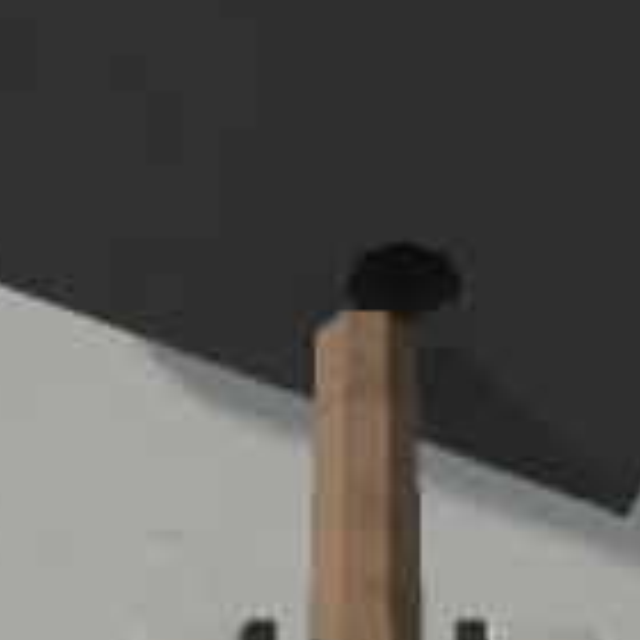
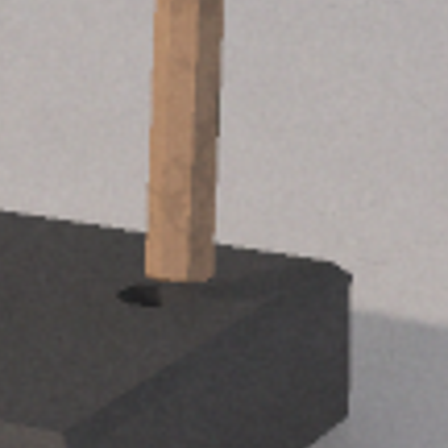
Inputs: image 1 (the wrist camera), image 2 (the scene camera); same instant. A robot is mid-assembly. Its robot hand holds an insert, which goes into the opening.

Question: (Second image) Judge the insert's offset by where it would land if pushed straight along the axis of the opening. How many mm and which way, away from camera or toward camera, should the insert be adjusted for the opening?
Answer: 2.8 mm away from the camera.
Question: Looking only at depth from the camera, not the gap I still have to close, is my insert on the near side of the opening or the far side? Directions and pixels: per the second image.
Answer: It's on the near side.
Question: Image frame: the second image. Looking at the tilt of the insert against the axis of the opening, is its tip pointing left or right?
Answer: left
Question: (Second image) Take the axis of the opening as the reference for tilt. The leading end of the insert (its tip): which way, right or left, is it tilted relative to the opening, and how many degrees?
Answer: Left, 3°
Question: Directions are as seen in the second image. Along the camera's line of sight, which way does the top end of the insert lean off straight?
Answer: Away from the camera
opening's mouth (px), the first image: [406, 291]
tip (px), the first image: [365, 346]
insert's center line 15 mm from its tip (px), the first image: [365, 491]
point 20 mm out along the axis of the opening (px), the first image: [355, 475]
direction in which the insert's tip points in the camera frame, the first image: [0.00, -0.59, 0.81]
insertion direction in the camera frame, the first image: [0.17, -0.56, 0.81]
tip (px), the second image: [178, 278]
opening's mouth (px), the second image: [155, 295]
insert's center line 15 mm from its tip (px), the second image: [184, 133]
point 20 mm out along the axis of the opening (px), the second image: [152, 108]
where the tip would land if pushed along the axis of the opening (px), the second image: [179, 303]
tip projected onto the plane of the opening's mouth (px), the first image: [372, 323]
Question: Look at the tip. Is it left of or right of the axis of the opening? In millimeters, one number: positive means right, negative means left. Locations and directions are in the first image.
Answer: -1.6
